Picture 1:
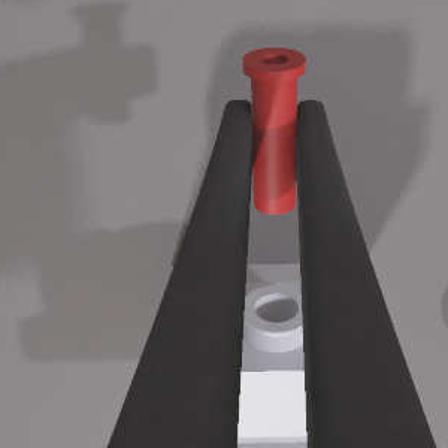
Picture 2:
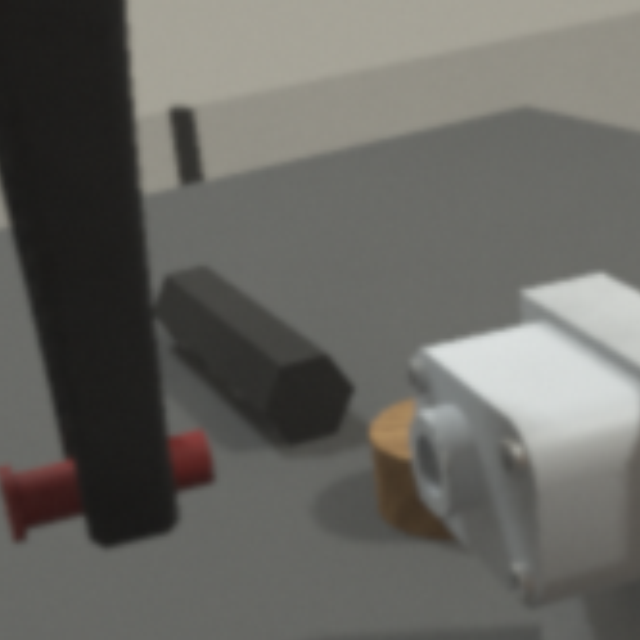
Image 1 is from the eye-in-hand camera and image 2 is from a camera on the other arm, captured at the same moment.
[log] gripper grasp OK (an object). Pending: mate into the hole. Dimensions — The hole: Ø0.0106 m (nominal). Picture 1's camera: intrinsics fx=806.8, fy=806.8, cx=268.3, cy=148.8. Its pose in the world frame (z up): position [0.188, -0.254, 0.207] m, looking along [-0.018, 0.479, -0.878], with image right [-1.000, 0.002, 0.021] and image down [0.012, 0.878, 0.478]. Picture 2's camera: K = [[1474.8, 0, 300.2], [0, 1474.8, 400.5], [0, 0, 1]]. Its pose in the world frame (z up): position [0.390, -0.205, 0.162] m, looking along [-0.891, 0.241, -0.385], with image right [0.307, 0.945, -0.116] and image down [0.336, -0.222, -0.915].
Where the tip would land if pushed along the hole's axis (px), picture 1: (274, 340)
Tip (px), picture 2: (206, 456)
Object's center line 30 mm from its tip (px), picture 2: (15, 503)
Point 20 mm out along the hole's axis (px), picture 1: (276, 238)
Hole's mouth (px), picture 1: (276, 307)
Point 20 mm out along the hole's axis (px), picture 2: (314, 494)
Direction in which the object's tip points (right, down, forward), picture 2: [0.94, -0.22, 0.25]
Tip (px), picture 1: (274, 203)
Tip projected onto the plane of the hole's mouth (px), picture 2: (424, 404)
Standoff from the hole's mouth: 37 mm

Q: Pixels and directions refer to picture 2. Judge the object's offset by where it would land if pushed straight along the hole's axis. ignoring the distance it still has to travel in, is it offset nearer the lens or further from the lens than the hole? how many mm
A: nearer the lens, 6 mm

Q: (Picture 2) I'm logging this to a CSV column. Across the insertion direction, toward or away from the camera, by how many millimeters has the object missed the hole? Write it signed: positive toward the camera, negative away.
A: 6
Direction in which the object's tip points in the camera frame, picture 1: [0.01, 0.88, 0.48]
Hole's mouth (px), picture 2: (428, 465)

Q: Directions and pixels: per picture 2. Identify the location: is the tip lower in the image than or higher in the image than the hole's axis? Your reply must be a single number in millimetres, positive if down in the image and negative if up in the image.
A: -10
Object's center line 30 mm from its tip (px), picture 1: (274, 67)
